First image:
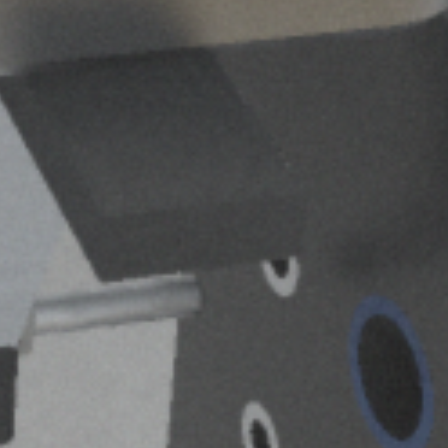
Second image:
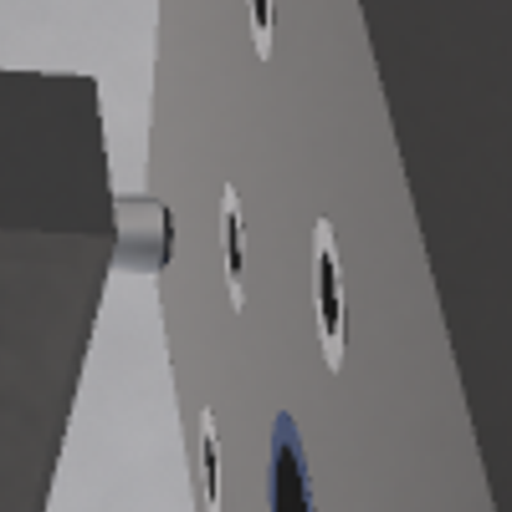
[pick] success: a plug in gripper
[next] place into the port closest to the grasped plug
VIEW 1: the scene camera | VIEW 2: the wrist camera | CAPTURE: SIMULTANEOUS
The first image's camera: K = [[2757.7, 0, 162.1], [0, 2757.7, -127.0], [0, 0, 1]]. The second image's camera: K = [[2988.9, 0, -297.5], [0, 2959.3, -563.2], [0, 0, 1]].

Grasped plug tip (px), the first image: (199,293)
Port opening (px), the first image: (278,256)
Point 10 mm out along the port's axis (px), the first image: (188,275)
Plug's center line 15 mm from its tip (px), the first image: (52,313)
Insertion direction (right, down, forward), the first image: [0.90, -0.12, 0.42]
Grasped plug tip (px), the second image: (167,236)
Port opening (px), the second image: (329,293)
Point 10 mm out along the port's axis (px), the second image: (135,298)
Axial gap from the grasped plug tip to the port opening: 8.0 mm
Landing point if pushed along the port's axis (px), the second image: (320,232)
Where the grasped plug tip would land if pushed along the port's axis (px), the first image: (271,278)
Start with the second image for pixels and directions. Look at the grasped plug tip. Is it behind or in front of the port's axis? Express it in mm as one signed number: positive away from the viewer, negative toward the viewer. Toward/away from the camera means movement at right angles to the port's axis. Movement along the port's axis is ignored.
+1.3
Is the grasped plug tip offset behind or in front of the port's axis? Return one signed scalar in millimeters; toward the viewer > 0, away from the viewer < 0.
-1.3
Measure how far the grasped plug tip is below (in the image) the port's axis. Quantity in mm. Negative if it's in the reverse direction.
-3.1
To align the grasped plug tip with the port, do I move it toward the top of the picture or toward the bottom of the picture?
Down
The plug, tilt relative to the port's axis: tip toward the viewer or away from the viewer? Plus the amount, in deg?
Away, 5°
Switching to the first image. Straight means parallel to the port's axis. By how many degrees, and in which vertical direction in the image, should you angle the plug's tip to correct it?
4° up
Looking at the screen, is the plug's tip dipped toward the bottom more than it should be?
Yes
